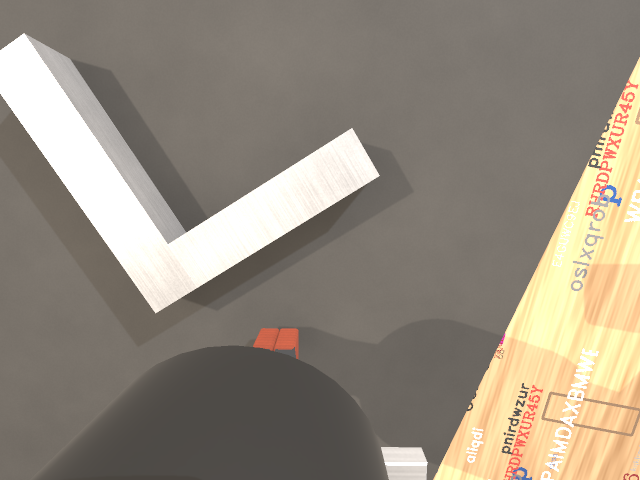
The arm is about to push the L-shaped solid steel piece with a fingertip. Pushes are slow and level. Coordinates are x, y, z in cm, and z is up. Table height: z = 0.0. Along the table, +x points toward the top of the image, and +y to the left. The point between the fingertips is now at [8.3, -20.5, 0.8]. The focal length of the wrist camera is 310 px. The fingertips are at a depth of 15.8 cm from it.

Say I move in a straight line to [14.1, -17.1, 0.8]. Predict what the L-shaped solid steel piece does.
It slides along with almost no turn.

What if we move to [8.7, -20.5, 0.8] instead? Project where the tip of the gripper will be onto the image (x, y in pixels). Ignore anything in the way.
[279, 337]

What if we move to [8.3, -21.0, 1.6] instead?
[287, 352]
